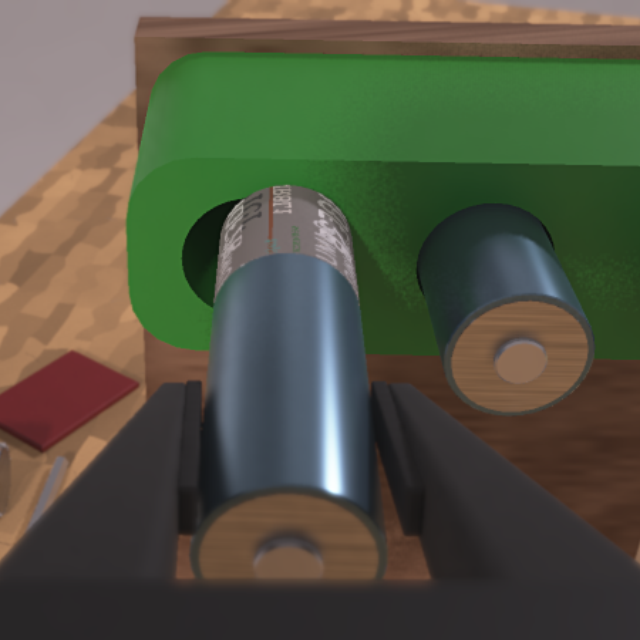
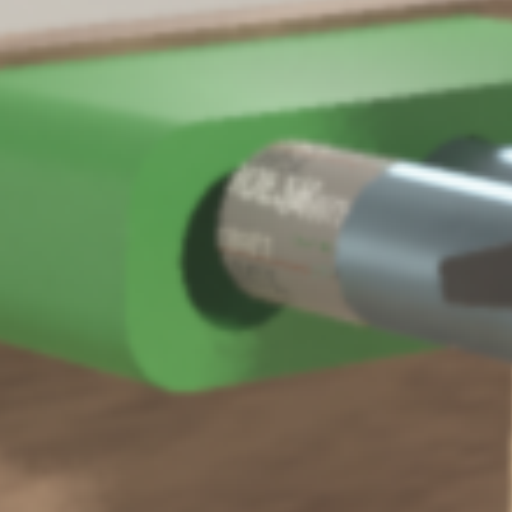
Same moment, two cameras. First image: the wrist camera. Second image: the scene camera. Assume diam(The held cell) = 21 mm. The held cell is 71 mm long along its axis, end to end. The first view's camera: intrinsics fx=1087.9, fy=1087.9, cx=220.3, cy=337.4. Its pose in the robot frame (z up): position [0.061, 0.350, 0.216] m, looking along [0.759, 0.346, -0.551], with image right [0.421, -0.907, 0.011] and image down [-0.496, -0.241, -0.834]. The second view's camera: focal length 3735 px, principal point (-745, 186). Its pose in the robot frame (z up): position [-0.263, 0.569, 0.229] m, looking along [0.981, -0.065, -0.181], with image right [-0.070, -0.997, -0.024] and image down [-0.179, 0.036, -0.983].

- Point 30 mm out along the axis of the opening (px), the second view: (415, 288)
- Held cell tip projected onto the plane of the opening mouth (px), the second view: (278, 219)
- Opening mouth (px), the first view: (249, 260)
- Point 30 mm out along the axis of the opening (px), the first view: (249, 366)
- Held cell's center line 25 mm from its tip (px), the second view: (418, 252)
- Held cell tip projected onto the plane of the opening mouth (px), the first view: (285, 243)

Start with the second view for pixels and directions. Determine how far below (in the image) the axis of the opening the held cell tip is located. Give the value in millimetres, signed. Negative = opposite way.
-5

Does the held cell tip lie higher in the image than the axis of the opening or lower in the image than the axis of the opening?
Higher
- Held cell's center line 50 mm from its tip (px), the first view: (287, 442)

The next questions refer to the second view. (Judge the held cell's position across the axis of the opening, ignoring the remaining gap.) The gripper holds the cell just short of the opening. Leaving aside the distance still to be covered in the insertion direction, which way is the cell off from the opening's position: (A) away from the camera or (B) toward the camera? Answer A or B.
A

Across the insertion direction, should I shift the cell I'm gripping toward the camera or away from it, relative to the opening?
I should shift it toward the camera.
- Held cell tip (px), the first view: (285, 244)
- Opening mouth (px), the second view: (245, 248)
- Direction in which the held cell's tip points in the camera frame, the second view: [-0.44, -0.15, 0.88]
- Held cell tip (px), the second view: (280, 219)

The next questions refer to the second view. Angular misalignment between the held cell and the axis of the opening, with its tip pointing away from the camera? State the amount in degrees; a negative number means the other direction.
+1.3

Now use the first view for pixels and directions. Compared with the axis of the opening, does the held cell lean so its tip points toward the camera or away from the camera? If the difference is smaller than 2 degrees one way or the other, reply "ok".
ok

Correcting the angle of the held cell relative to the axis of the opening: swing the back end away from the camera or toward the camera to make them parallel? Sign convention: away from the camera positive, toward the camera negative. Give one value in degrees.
0.0
